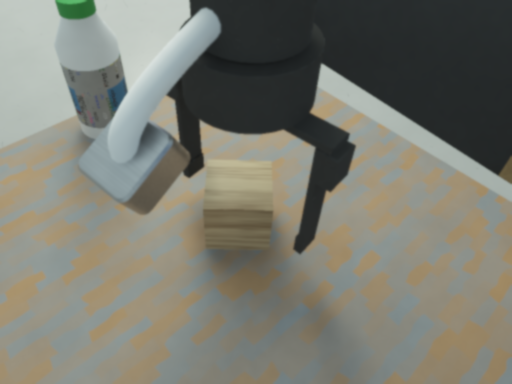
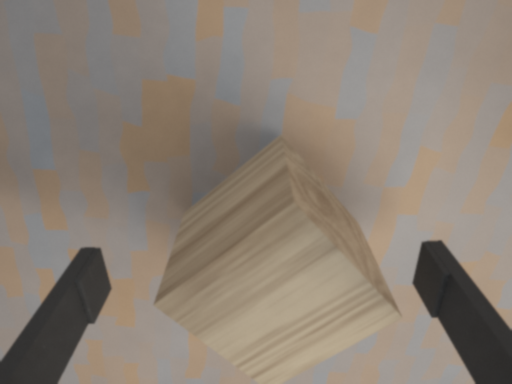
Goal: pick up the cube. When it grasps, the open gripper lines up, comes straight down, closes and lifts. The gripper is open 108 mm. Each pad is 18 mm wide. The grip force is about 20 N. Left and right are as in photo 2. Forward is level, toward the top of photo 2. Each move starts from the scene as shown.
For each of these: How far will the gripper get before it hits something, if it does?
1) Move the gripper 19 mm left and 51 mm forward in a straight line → All the way
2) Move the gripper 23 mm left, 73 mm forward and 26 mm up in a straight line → All the way
